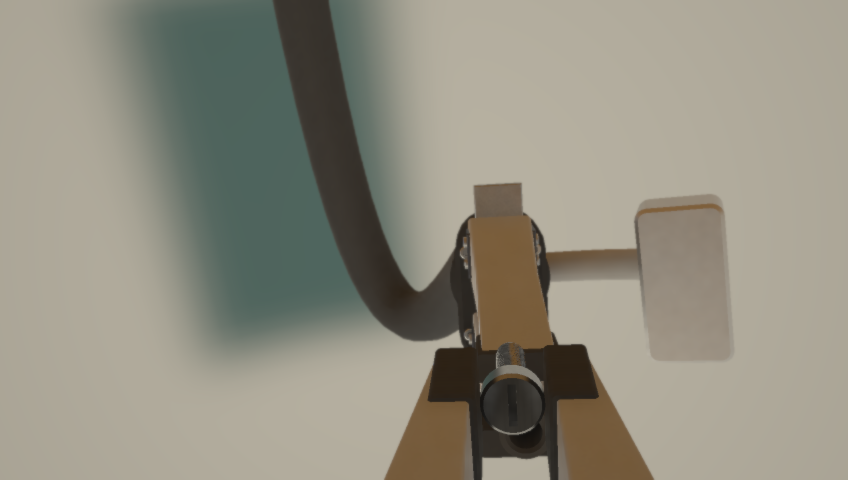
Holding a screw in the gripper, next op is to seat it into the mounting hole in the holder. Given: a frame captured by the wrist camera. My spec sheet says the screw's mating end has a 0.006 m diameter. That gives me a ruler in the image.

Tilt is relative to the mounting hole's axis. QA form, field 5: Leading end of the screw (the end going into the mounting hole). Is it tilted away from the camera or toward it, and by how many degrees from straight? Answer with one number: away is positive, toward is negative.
-2°
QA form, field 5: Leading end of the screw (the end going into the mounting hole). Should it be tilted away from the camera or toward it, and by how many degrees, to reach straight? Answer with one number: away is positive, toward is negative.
2°
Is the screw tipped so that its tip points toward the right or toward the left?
Its tip points toward the right.
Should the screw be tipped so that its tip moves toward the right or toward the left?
Its tip should move toward the left.
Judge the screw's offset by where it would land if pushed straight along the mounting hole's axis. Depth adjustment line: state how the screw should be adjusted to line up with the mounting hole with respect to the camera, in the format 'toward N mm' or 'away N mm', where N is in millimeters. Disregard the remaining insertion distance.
away 17.7 mm
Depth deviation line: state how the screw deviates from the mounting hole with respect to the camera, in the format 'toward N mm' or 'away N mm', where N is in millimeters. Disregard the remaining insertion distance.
toward 17.7 mm
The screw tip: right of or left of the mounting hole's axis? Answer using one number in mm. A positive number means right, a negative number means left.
-0.6
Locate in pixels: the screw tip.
[510, 355]
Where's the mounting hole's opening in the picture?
[525, 434]
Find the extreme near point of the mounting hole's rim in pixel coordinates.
[523, 418]
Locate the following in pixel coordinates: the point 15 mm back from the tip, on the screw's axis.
[511, 381]
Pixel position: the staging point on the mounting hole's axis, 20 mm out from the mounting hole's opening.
[532, 477]
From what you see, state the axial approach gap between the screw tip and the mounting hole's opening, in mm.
0.3
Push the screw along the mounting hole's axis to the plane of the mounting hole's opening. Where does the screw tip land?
[510, 354]
